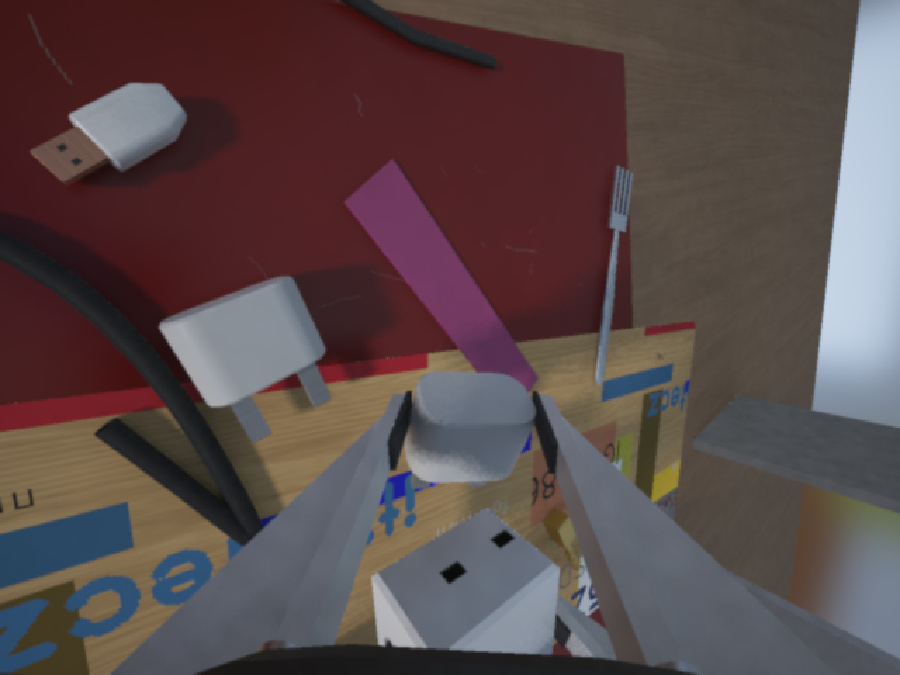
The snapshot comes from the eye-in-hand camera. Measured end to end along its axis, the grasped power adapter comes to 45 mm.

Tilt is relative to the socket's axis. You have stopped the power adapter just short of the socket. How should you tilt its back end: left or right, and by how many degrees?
Left, 14°
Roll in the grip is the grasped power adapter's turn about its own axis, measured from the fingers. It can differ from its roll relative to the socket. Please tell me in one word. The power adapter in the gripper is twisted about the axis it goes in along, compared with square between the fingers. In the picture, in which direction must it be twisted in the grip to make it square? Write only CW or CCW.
CW
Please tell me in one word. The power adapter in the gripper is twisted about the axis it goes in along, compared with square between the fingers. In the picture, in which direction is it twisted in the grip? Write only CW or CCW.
CCW
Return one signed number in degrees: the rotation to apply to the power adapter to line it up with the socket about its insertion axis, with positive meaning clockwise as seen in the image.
-24
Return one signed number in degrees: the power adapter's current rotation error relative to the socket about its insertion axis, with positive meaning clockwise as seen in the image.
24
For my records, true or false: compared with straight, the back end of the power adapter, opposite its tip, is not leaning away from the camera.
True
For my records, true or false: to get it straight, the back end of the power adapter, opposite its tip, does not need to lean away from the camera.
False
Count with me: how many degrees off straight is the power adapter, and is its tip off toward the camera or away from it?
16 degrees, away from the camera.
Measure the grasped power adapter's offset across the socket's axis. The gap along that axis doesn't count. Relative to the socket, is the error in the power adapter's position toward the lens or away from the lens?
Away from the lens
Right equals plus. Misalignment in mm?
-10.9 mm
